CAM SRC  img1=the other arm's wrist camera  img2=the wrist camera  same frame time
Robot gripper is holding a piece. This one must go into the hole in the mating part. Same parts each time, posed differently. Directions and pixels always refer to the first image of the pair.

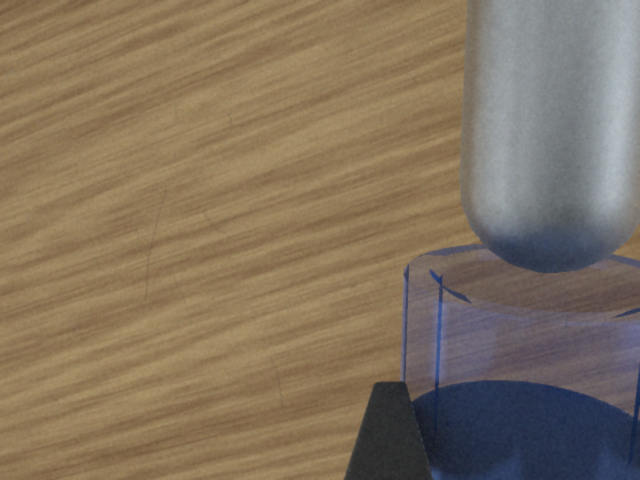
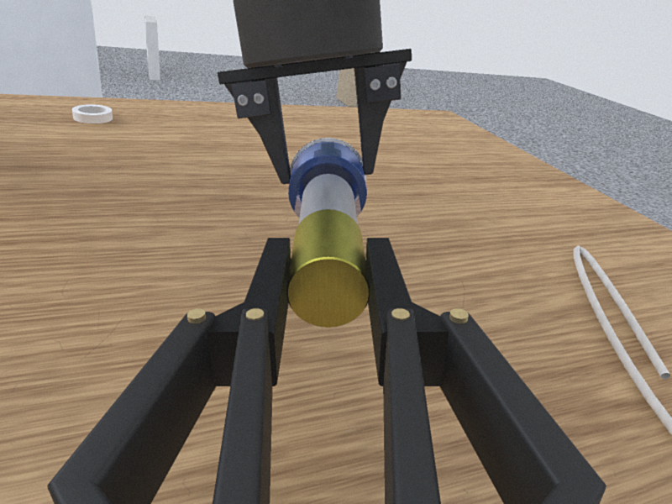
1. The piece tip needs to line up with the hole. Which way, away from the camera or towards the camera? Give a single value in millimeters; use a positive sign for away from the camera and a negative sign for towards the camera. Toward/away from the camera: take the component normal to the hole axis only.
+2
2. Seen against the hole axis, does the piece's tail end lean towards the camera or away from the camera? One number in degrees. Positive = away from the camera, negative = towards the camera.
-0.1
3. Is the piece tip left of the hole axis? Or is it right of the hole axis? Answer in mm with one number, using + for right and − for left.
0

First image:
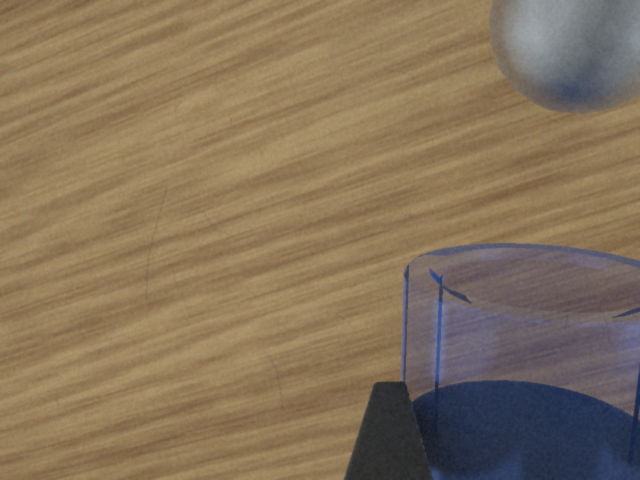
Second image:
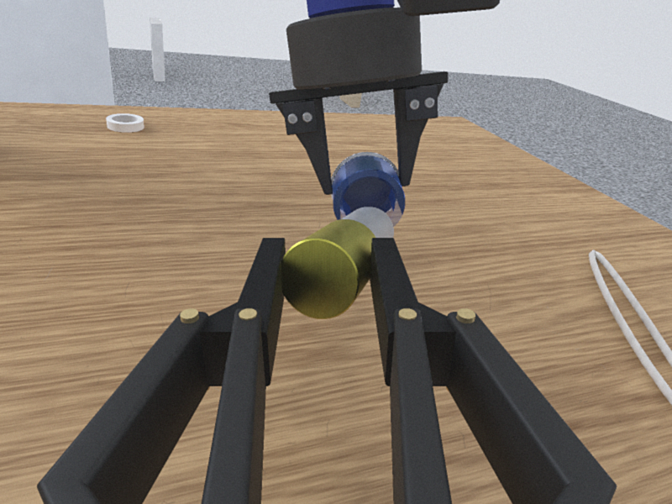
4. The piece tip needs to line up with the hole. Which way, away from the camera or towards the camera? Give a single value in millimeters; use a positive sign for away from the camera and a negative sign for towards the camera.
-3
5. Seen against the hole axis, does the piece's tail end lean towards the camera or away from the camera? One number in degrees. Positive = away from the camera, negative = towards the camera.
-9.9
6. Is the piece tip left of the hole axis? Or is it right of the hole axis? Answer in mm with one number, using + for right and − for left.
-1
